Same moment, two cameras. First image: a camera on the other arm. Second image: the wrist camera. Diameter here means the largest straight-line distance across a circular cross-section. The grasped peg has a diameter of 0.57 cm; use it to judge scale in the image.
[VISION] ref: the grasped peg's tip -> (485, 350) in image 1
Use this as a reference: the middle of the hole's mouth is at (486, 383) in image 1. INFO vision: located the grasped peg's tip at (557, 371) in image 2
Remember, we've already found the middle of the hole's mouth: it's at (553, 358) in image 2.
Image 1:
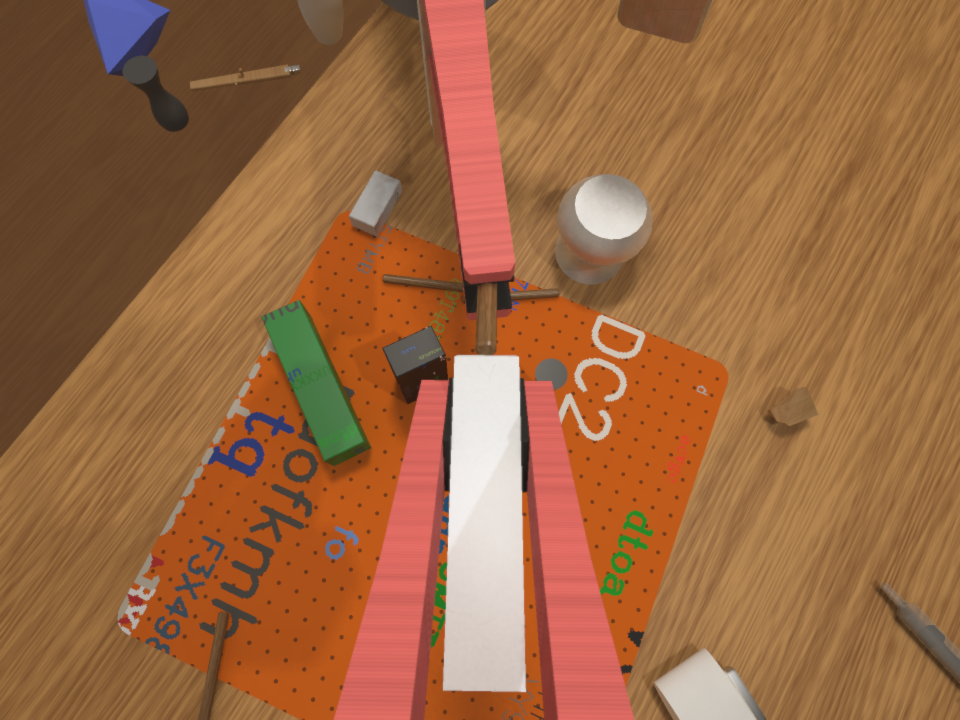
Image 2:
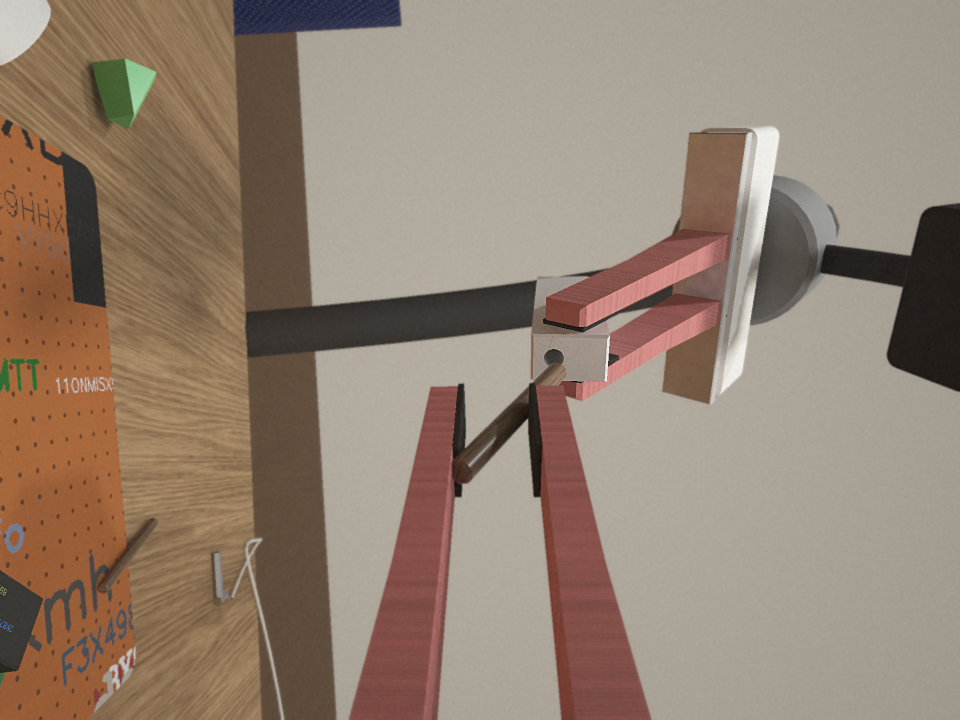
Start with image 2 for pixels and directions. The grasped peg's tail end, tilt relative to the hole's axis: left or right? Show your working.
Tip at (557, 371)
50 mm back along its center line: (480, 451)
If it were straight, that would be at (558, 463)
The difference has a component of 78.9 px left
At about 4.66 px/mm, that's 78.9 / 4.66 = 16.9 mm
Its tail end leans asin(16.9 / 50) = 20° that way, so its tip points right
So: Left
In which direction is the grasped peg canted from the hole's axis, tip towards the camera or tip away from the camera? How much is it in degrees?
Away, 1 degree
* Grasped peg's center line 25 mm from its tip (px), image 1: (487, 293)
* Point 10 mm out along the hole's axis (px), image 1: (487, 349)
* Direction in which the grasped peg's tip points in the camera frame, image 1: [-0.03, 0.68, -0.73]
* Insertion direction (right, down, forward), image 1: [-0.01, 0.89, -0.46]
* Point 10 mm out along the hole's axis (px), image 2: (553, 371)
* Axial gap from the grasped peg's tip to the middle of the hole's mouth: 8.9 mm
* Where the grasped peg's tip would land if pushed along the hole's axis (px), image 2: (557, 359)
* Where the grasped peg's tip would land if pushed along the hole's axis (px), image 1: (485, 381)
